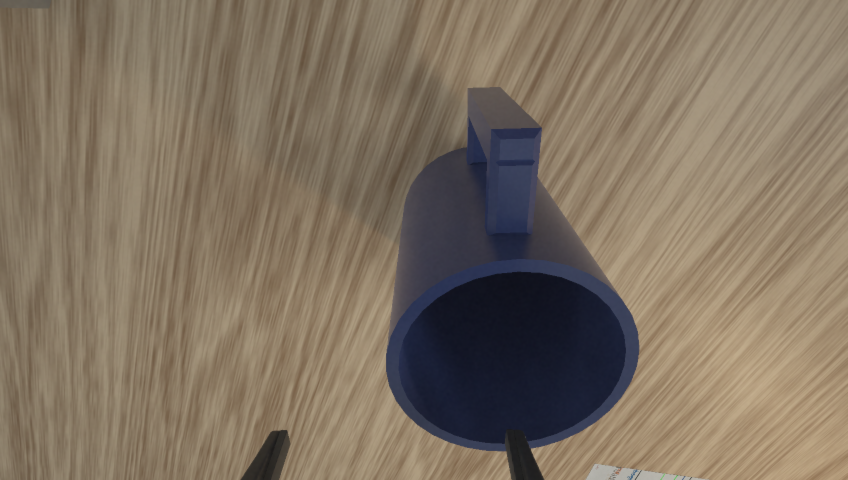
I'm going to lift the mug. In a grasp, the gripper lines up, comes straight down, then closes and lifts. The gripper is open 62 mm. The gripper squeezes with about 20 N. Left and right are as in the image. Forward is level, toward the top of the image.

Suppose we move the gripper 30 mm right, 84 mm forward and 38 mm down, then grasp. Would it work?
Yes

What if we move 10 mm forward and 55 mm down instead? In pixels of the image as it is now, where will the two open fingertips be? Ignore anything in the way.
(325, 298) and (484, 297)

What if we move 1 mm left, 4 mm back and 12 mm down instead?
(297, 413) and (494, 412)
